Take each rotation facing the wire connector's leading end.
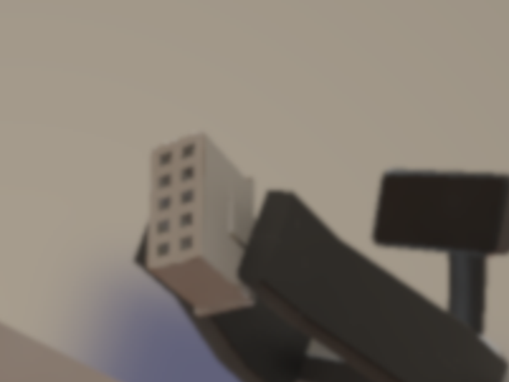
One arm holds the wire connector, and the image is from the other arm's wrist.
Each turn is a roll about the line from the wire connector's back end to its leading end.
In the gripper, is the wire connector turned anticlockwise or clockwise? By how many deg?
21.7° anticlockwise
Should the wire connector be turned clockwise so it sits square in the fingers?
Yes
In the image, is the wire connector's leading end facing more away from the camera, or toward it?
Toward
